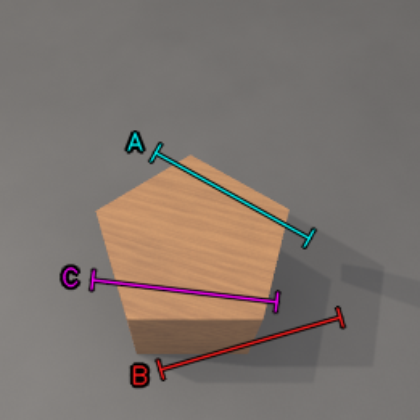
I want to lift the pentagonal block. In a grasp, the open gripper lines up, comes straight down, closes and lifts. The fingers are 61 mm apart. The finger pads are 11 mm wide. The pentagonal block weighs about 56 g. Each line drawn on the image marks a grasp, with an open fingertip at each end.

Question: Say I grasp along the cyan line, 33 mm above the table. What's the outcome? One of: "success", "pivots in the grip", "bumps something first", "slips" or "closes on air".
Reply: success
